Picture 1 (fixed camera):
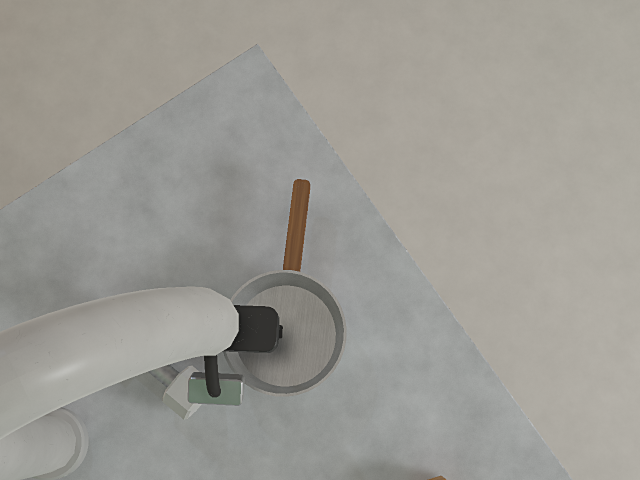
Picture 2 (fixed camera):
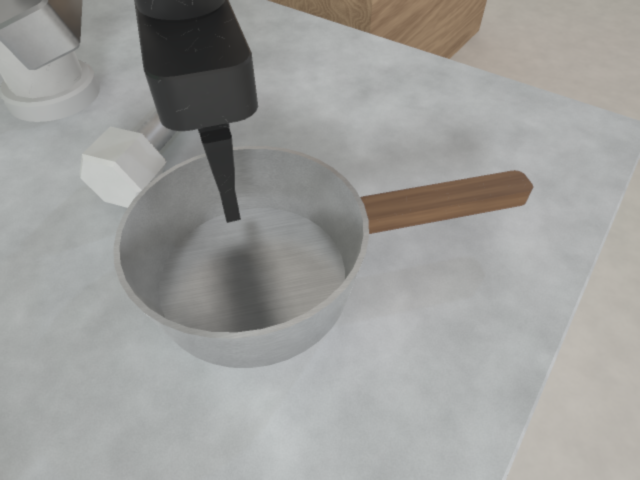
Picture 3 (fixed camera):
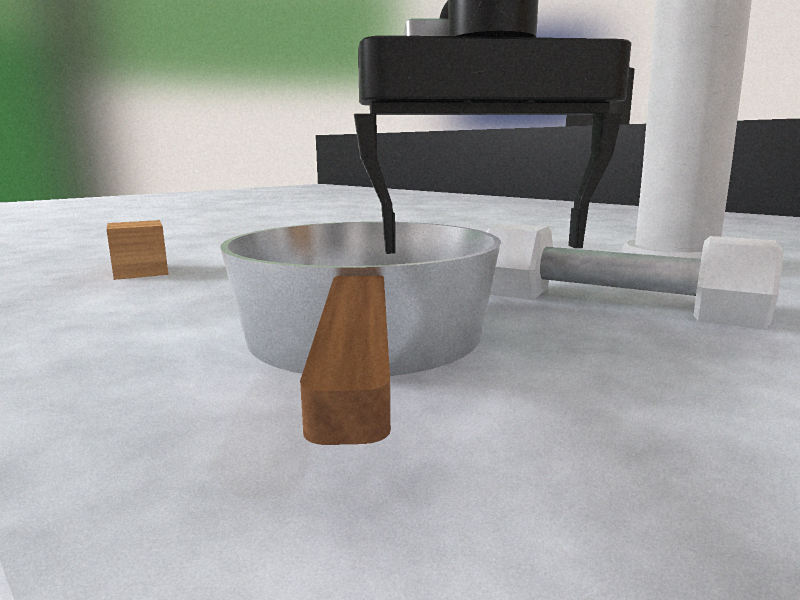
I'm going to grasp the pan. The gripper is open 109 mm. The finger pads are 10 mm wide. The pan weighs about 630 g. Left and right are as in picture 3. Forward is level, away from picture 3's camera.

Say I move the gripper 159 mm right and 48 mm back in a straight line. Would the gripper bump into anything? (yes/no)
yes
